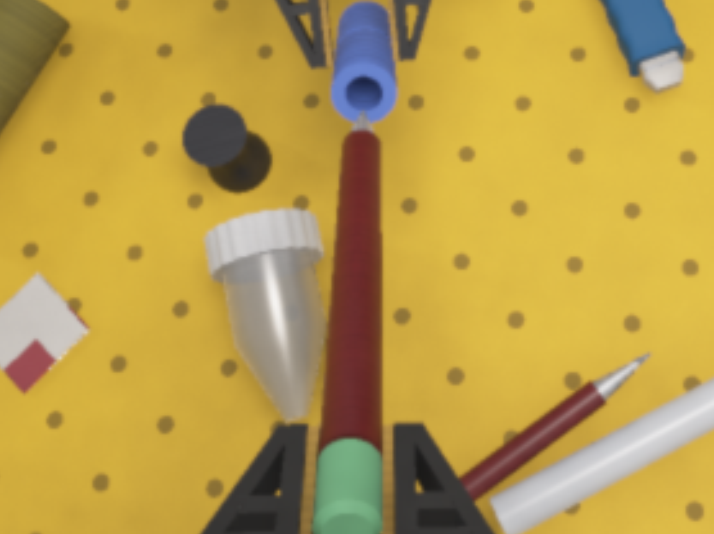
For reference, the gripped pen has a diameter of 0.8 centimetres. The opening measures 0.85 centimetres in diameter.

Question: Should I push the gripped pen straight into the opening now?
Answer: Yes. It's lined up and straight, so slide it straight in.
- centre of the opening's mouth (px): (364, 93)
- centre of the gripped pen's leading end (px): (363, 111)
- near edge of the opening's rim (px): (364, 76)
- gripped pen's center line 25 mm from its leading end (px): (361, 160)
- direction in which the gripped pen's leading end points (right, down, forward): [-0.08, -0.39, 0.92]
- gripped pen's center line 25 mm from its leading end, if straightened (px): (361, 160)
